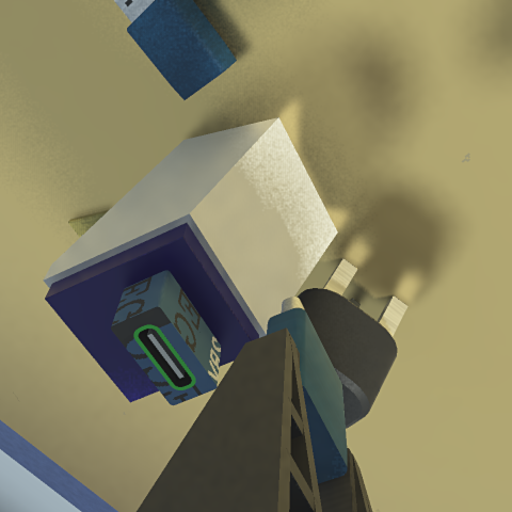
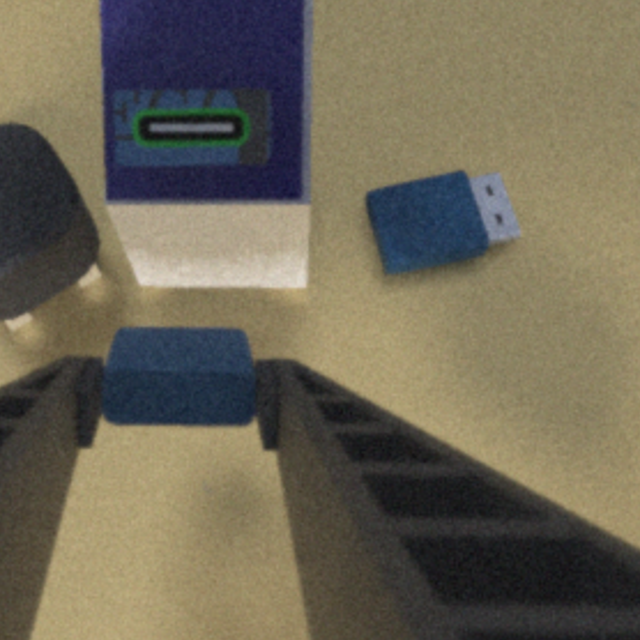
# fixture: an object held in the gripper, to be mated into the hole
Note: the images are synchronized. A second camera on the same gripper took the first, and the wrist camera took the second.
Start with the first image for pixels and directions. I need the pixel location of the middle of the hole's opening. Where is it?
(165,358)
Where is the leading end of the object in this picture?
(305,331)
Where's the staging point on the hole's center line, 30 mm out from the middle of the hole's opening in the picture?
(146,449)
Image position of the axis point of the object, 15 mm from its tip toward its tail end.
(305,369)
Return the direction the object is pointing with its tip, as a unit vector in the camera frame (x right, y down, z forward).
[0.00, -0.42, 0.91]
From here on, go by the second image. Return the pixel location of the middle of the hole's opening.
(190,127)
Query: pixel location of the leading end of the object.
(181,337)
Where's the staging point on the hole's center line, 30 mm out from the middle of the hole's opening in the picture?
(168,132)
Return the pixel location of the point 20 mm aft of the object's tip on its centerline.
(180,368)
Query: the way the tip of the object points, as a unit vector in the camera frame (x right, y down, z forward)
[0.00, -0.19, 0.98]
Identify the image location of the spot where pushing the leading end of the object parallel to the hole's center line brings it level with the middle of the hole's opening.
(188,323)
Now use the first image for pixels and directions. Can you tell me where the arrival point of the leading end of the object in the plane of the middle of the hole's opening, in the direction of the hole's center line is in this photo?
(303,304)
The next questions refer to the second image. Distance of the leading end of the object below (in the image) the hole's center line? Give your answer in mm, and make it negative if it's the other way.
38
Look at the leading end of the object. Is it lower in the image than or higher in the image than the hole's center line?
lower
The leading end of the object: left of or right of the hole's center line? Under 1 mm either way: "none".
none
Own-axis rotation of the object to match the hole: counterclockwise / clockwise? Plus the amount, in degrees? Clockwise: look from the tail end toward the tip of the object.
1.6 degrees counterclockwise
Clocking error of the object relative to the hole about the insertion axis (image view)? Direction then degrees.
CW 1.6 deg
